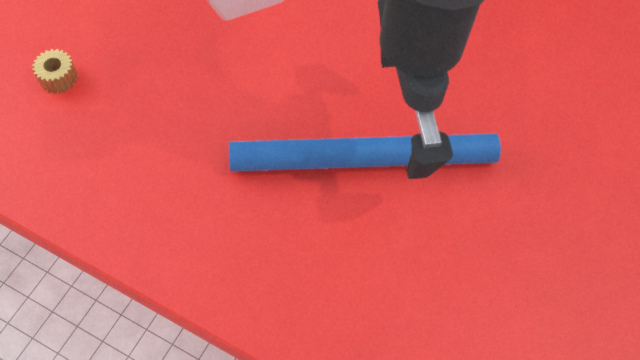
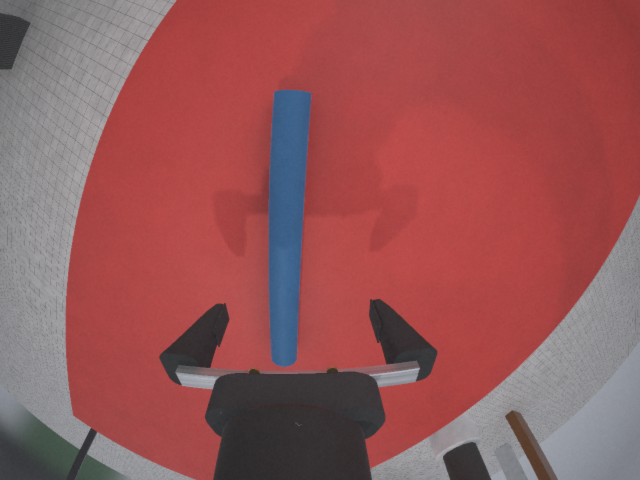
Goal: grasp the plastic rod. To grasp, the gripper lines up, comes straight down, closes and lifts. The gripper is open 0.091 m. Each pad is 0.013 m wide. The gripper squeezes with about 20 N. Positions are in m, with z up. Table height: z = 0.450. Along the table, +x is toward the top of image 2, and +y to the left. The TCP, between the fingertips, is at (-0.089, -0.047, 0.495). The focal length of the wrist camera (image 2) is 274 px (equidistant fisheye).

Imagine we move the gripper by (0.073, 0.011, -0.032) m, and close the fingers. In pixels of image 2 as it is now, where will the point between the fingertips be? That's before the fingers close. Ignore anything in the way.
(277, 183)

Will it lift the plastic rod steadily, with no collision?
Yes.

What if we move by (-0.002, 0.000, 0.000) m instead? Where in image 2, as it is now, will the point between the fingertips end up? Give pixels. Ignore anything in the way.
(297, 313)

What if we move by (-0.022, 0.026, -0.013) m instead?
(263, 324)
